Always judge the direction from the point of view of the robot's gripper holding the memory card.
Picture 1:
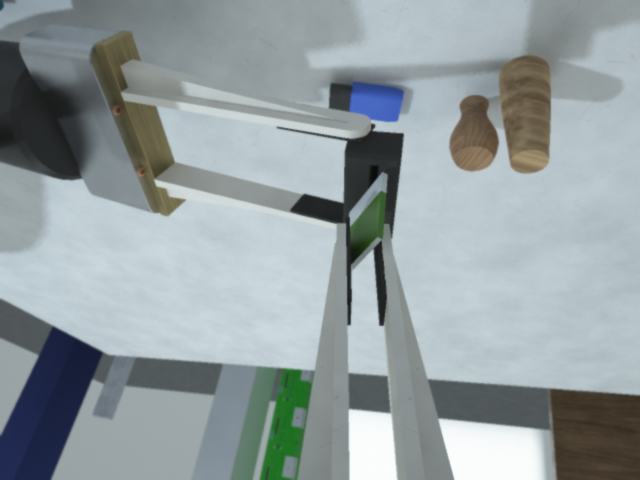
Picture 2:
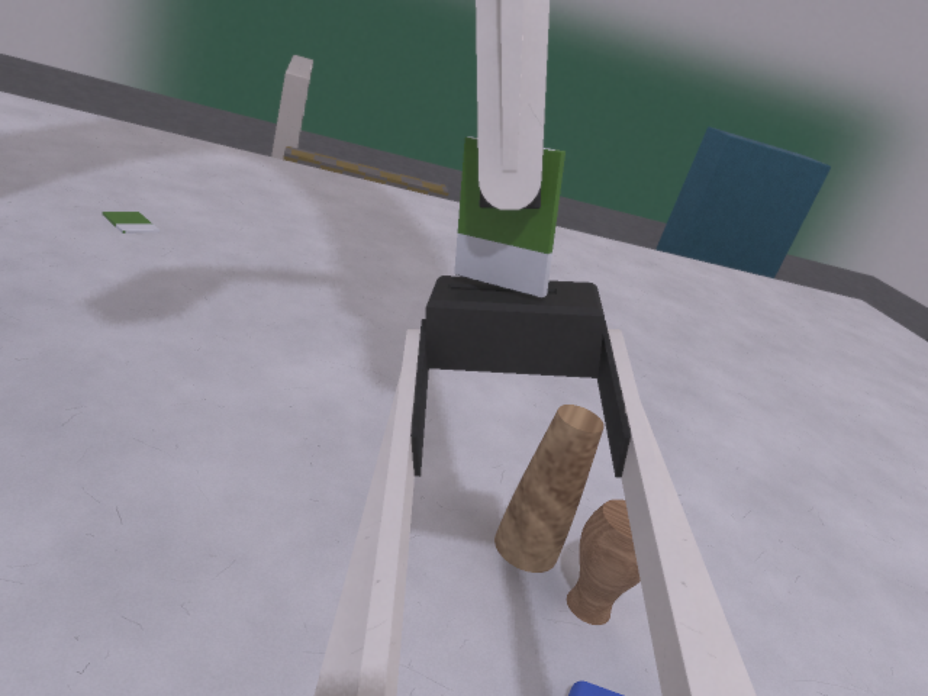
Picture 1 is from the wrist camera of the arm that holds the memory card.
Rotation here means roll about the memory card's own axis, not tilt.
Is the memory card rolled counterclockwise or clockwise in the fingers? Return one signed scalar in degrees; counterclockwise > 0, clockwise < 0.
-28
